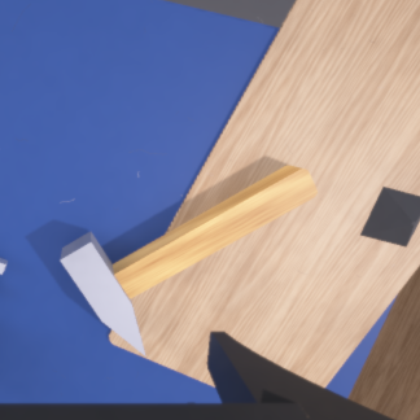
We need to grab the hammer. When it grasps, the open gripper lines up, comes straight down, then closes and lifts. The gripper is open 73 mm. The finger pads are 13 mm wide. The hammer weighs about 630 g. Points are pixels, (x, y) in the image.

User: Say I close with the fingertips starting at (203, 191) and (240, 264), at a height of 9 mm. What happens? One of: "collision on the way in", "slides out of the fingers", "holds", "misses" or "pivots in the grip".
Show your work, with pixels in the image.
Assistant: Way in: clear.
The fingers overlap it by 12 mm from their tips.
Width at the pads: 25 mm
Once gripped, the pads press on it head-on.
Weight: about 630 g
Center of mass: (113, 282), 100 mm horizontally from the middle of where it's gripped
That's more twist than the pads can resist.
Answer: pivots in the grip
